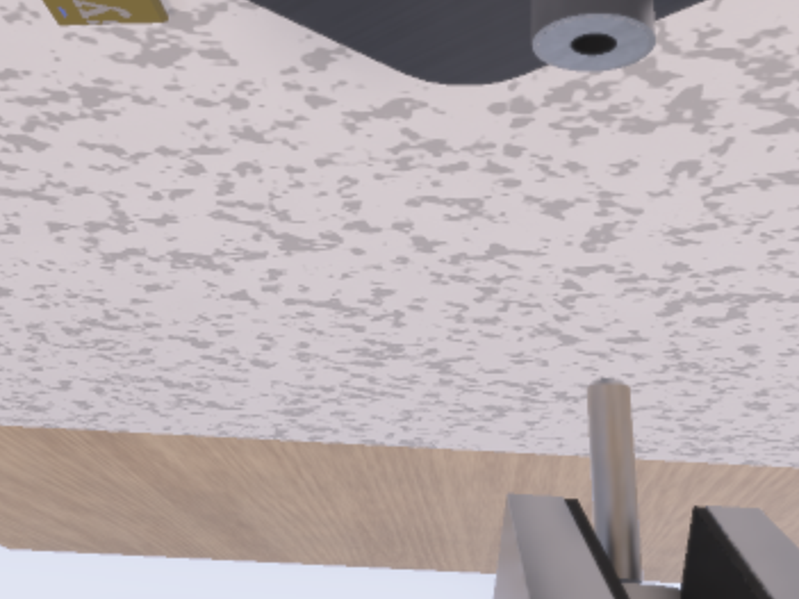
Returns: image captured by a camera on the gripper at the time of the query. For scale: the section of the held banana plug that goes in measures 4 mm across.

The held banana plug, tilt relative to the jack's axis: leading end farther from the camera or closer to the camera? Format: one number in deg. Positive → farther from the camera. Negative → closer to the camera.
-1
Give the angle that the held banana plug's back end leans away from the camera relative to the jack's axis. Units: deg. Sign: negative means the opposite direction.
1
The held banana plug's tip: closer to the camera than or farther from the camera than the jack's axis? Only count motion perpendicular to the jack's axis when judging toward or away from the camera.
Farther
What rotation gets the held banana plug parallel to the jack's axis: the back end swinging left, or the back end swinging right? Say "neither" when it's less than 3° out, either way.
neither
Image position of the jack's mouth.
(593, 43)
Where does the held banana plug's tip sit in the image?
(607, 381)
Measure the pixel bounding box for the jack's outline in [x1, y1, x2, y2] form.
[569, 32, 617, 54]
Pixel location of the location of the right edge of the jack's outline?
(617, 42)
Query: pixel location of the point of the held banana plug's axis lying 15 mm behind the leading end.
(618, 551)
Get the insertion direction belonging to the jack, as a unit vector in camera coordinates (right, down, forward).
[0.06, -0.88, 0.47]
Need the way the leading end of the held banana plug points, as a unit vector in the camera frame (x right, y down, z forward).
[0.04, -0.89, 0.45]
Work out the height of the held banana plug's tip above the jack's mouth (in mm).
25.8 mm
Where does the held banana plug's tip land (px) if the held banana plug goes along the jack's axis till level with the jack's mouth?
(596, 131)
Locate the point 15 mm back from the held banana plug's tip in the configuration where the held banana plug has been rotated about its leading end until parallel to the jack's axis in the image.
(615, 551)
